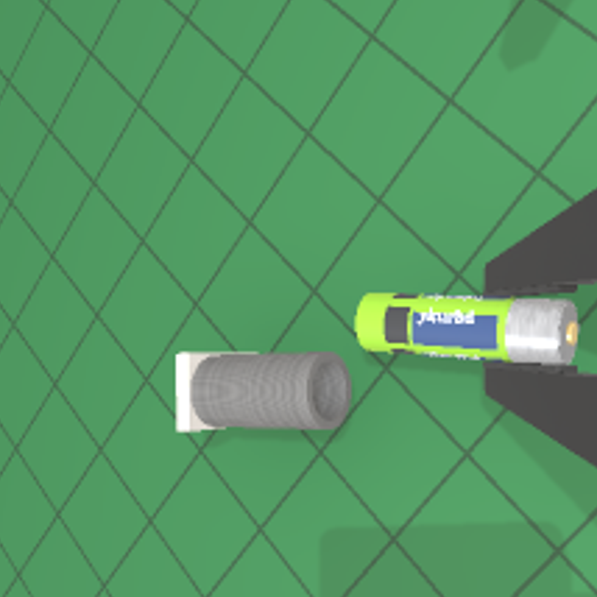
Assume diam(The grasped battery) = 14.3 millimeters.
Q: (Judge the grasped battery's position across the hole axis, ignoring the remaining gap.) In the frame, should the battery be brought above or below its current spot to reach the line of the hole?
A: Below
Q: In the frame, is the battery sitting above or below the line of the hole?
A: Above
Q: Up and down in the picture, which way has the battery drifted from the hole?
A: Up
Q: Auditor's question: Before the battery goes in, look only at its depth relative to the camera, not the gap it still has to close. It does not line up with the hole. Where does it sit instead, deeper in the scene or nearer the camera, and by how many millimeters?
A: Deeper in the scene, 3.7 mm
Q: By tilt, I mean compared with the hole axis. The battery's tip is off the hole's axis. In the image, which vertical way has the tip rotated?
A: Up
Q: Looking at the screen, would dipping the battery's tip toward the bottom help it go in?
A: Yes
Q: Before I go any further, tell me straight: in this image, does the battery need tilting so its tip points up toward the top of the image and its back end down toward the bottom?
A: No
